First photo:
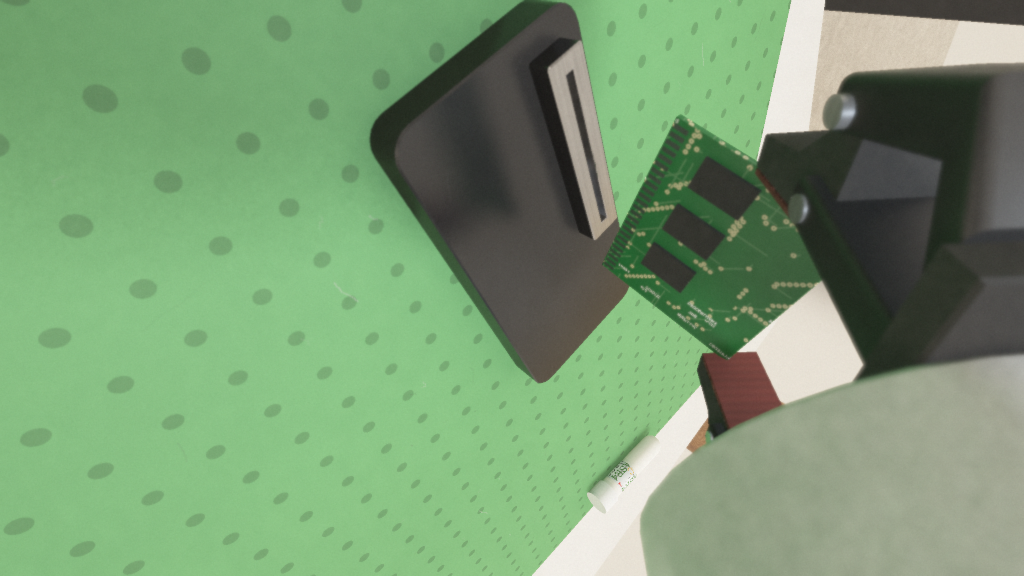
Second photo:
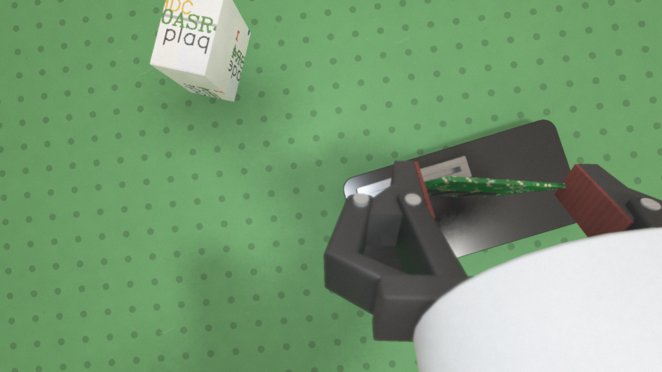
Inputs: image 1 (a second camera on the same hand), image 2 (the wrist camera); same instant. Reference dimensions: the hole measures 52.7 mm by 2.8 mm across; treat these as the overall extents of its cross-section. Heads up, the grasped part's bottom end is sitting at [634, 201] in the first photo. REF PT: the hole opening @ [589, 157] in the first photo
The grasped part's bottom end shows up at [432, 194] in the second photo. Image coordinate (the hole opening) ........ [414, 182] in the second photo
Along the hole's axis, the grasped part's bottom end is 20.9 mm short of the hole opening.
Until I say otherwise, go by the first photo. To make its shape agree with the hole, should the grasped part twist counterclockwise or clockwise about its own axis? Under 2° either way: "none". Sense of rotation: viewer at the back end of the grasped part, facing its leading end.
Counterclockwise
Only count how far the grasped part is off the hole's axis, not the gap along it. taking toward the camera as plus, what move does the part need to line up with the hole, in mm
-3 mm
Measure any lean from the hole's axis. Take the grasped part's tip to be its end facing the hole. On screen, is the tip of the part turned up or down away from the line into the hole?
up
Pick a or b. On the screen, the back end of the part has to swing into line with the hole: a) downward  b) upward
b
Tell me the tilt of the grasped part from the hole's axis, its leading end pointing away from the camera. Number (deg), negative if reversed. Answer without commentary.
-16
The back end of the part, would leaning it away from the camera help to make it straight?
No
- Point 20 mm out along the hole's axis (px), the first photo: [648, 178]
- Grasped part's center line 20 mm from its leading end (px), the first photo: [699, 248]
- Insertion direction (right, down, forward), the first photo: [-0.66, -0.44, 0.60]
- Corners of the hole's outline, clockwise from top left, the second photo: [367, 194], [460, 166], [461, 171], [368, 199]
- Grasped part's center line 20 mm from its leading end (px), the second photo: [462, 190]
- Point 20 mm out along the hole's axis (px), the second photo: [424, 180]
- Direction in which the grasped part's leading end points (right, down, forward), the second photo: [-0.30, 0.12, 0.95]
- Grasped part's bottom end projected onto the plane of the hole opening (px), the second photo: [420, 194]
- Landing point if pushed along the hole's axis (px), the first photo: [574, 177]
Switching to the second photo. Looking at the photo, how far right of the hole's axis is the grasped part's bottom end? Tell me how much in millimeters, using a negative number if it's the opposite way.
4
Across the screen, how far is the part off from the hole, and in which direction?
4 mm to the right
